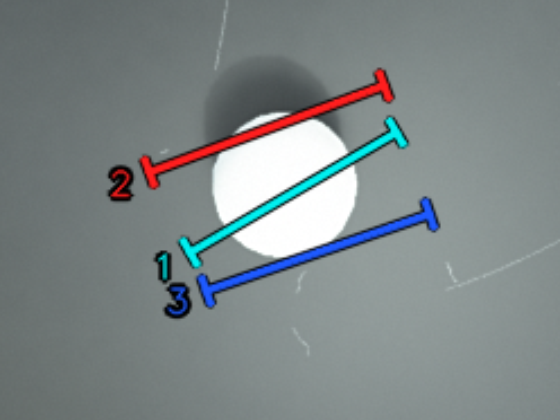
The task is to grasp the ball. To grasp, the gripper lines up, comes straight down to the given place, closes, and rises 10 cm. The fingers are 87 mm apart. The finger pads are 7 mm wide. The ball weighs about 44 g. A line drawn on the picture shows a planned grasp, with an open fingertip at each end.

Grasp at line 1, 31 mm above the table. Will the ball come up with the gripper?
Yes
